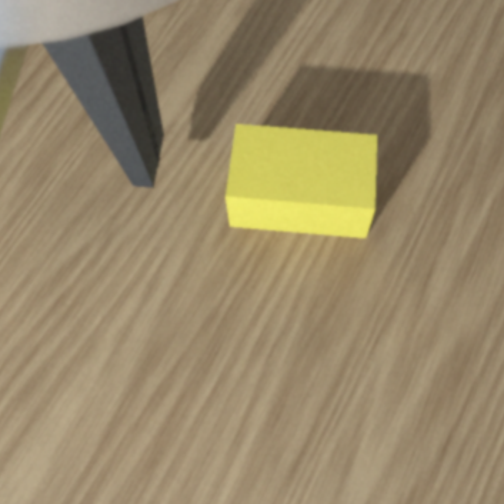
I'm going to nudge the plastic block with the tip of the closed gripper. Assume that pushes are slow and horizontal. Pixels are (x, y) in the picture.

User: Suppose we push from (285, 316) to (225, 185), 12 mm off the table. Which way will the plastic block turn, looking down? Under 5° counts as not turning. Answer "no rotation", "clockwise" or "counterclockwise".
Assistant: clockwise
